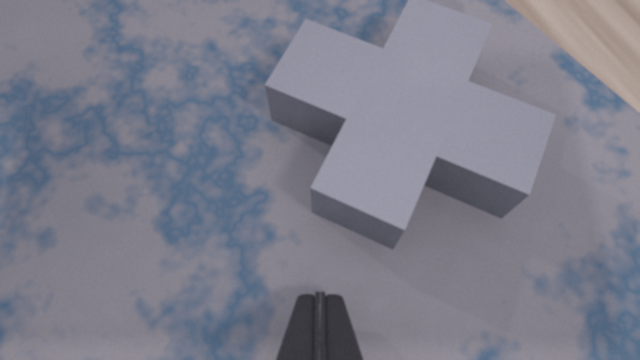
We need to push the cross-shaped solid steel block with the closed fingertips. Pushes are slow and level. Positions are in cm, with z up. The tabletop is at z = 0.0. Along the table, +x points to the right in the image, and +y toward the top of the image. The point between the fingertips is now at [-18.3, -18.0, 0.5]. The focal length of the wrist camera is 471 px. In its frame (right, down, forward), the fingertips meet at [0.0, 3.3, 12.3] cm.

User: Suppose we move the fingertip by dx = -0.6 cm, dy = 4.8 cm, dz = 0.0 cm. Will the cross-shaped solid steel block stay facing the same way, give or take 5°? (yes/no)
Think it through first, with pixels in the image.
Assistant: The push goes from [320, 306] to [299, 141].
In the image, it goes mostly up.
The center of mass is at [402, 117]. Projected to the push's height, it's at [400, 125].
The push's line passes left of the center of mass.
Pushing up, left of the center of mass, turns it clockwise.
Answer: no
